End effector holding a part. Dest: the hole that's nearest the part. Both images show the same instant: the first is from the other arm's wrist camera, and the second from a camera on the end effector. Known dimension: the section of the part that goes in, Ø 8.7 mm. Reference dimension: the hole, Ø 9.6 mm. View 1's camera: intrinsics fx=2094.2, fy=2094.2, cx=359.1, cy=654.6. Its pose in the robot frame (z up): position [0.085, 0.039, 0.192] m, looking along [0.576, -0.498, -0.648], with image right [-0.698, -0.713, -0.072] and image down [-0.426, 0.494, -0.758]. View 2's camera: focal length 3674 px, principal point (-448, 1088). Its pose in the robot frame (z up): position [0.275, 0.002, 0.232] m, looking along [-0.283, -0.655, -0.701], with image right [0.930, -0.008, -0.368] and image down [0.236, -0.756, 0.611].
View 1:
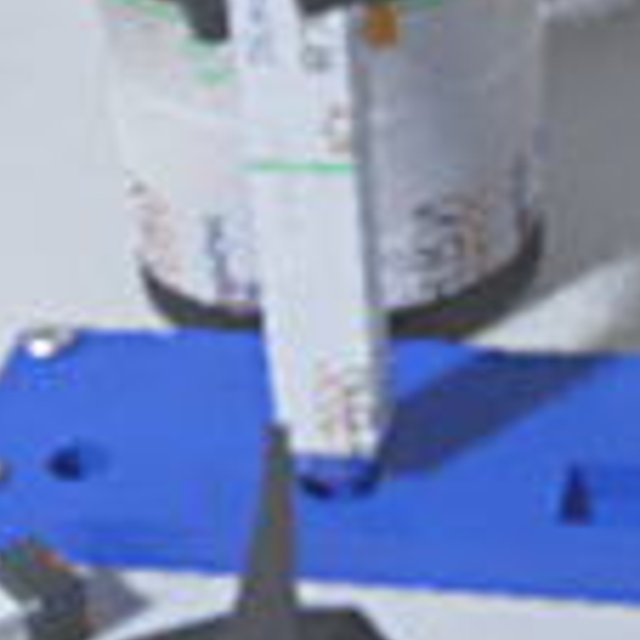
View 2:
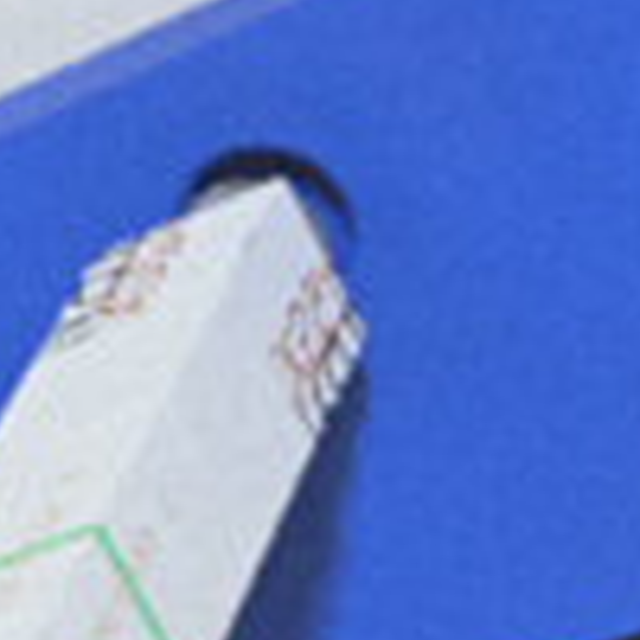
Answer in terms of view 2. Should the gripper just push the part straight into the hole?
Yes. It's lined up and straight, so slide it straight in.
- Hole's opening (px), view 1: (340, 477)
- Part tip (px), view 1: (340, 463)
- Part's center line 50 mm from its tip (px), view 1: (304, 77)
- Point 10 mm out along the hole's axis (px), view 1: (334, 409)
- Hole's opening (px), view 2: (263, 233)
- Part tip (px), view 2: (253, 251)
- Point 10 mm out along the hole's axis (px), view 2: (220, 316)
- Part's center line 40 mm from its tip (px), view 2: (55, 626)
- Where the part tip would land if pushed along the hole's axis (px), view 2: (262, 234)
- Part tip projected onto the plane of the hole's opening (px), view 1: (341, 477)
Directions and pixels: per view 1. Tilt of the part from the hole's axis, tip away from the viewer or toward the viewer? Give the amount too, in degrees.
0°
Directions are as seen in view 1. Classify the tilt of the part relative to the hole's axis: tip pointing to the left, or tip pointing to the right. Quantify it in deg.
0°
